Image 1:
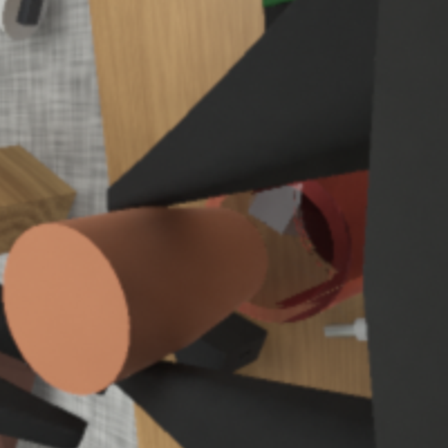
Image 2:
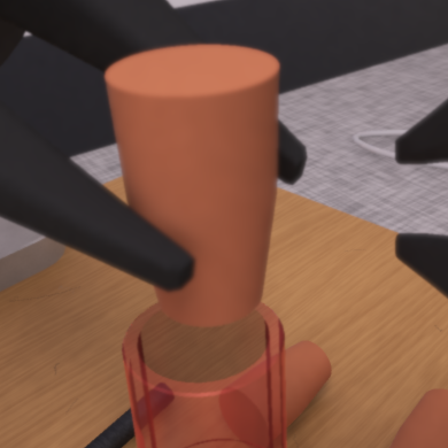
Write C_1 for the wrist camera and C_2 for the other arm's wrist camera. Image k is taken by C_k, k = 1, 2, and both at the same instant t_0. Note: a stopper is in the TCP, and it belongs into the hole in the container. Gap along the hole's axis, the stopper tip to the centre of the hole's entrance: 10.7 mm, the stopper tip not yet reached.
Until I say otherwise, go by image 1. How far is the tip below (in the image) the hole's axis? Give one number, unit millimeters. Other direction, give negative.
-0.9
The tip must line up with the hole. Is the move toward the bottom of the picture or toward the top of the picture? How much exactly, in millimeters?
0.9 mm down
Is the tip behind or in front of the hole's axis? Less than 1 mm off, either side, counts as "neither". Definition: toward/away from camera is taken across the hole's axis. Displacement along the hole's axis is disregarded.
Behind
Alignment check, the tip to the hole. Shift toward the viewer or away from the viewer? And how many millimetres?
2.7 mm toward
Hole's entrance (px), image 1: (266, 246)
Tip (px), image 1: (219, 256)
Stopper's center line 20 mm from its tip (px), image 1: (148, 280)
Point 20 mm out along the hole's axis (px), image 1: (202, 268)
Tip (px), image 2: (210, 293)
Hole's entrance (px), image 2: (203, 336)
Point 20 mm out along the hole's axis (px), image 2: (195, 241)
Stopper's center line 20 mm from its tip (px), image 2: (202, 189)
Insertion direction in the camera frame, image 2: [0.03, 0.89, 0.45]
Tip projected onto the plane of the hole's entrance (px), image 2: (214, 342)
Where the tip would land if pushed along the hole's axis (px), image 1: (252, 245)
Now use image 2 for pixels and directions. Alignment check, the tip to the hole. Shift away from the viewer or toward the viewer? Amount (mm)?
2.2 mm away
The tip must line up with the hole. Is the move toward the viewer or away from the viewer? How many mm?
2.2 mm away
